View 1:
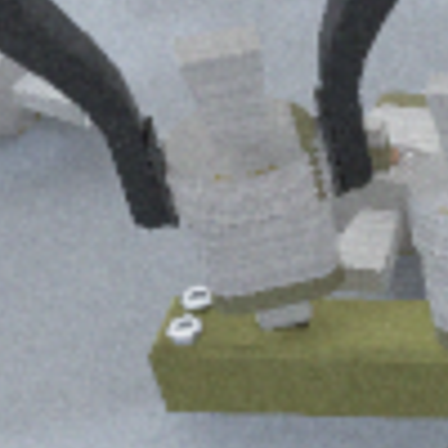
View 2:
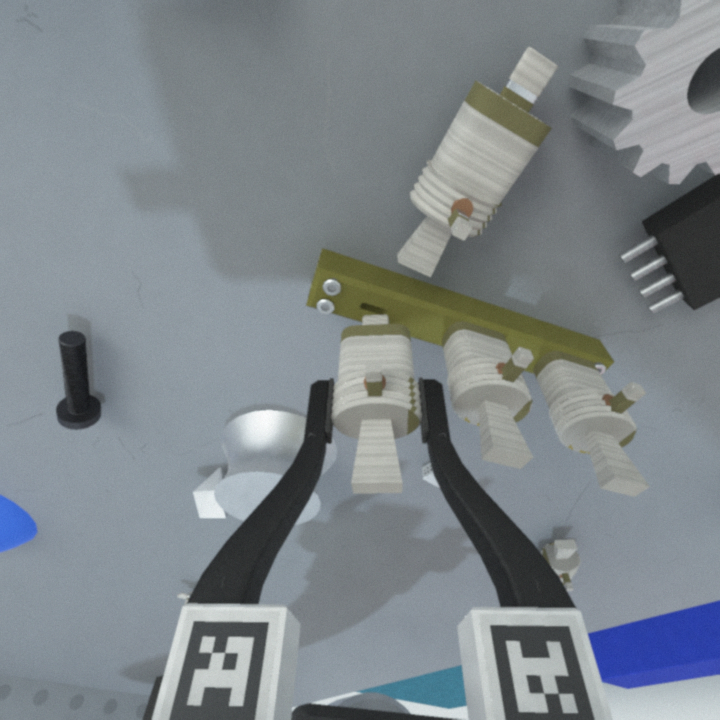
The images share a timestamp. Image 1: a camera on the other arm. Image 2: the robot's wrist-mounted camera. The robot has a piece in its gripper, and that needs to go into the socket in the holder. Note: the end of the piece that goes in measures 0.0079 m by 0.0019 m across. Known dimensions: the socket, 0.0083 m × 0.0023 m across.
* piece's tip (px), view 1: [286, 320]
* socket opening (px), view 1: [283, 322]
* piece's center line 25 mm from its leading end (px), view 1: [257, 203]
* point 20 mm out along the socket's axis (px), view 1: [256, 220]
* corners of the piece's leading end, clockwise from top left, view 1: [259, 322], [310, 310], [313, 319], [262, 331]
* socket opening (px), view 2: [373, 310]
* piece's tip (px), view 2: [375, 317]
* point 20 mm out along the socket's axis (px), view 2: [372, 353]
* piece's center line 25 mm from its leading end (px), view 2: [376, 382]
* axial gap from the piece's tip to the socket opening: 1.5 mm
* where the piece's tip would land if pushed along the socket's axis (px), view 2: [375, 314]
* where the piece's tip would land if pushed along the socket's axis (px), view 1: [288, 328]
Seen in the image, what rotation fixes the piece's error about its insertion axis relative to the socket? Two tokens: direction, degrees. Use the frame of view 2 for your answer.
clockwise 23
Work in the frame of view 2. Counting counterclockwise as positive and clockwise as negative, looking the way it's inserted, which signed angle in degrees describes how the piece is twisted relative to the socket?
23°
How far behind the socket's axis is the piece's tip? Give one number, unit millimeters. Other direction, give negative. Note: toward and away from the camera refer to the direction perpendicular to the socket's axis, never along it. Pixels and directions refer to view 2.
1.6
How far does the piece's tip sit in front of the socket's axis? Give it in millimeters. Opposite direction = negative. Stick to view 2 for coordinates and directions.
-1.6
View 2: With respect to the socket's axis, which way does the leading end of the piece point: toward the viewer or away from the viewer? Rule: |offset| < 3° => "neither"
toward
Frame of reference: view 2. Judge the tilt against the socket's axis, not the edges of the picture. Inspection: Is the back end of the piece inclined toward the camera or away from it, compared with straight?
The back end is inclined 7° away from the camera.
